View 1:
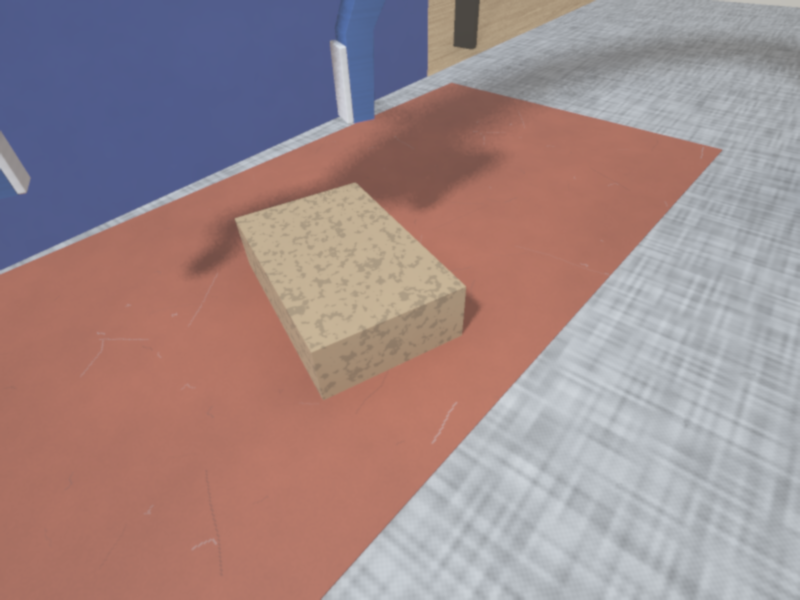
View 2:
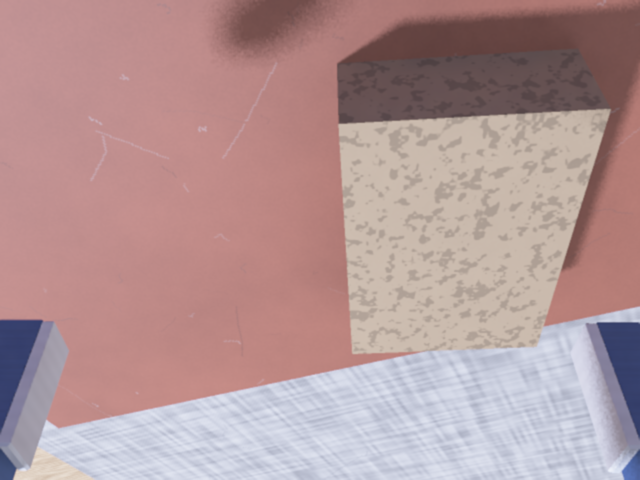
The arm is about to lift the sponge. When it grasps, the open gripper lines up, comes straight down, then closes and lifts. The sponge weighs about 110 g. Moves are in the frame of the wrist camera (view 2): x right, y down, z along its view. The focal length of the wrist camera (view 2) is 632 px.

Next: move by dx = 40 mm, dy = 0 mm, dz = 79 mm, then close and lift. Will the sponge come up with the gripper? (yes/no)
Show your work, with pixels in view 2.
Open fingertips: (280, 298) and (599, 299)
Their height above the table: 13 mm
Way in: clear.
The fingers overlap it by 13 mm from their tips.
Width at the pads: 60 mm
Once gripped, the pads press on it head-on.
Weight: about 110 g
Center of mass: (449, 222), 36 mm horizontally from the middle of where it's gripped
The pads can hold that.
Answer: yes
